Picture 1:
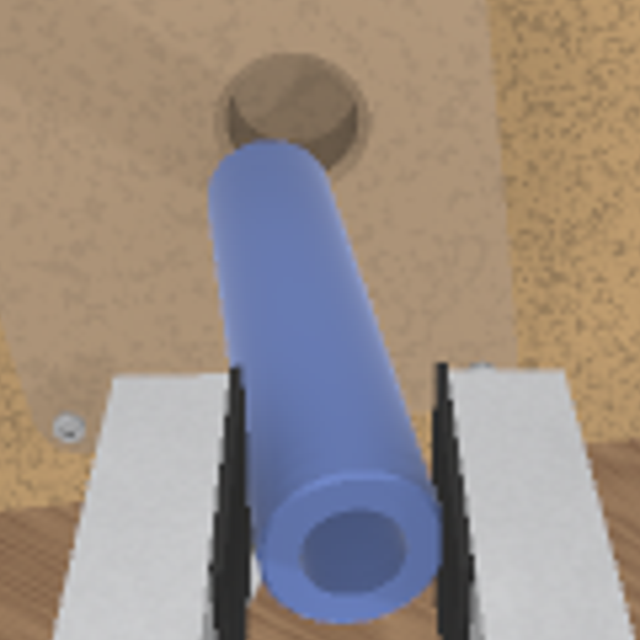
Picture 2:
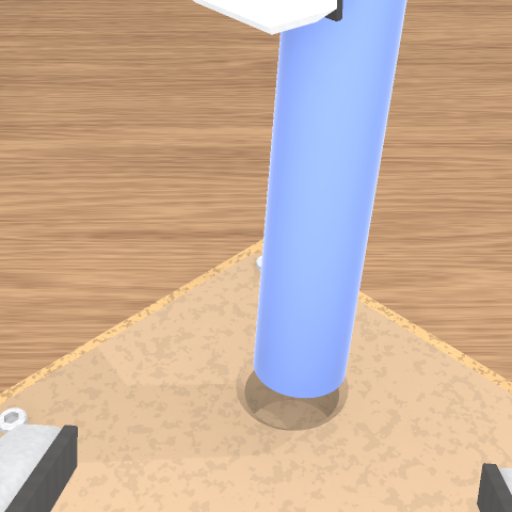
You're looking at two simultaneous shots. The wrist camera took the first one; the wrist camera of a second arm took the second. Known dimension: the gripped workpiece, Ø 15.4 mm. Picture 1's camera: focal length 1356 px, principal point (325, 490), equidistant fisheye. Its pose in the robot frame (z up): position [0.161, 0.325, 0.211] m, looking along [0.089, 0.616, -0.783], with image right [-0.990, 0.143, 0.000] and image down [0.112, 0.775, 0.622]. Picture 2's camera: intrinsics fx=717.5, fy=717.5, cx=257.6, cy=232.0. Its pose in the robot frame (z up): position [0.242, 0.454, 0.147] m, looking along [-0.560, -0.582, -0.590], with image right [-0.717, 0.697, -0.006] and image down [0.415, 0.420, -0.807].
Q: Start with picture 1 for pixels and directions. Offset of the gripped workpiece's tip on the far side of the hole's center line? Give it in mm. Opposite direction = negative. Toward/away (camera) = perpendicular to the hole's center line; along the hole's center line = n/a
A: 5.3

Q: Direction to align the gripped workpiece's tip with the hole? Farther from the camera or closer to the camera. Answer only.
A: closer

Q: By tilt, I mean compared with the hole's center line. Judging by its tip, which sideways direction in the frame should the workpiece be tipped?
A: Right

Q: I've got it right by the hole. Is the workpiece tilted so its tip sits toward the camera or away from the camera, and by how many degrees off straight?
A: Tip away from the camera, 4°
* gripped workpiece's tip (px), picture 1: (268, 197)
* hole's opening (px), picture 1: (291, 125)
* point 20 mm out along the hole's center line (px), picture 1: (288, 191)
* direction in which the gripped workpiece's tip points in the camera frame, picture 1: [-0.13, -0.57, 0.81]
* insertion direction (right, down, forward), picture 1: [0.00, -0.62, 0.78]
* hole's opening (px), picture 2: (292, 385)
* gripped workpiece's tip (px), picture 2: (299, 366)
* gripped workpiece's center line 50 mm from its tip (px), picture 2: (335, 72)
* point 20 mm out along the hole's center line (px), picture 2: (294, 302)
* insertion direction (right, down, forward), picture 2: [0.01, 0.81, 0.59]
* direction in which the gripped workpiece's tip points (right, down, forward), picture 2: [-0.07, 0.87, 0.49]
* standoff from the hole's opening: 11.1 mm
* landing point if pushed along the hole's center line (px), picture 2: (297, 410)
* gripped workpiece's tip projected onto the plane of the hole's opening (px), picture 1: (271, 161)
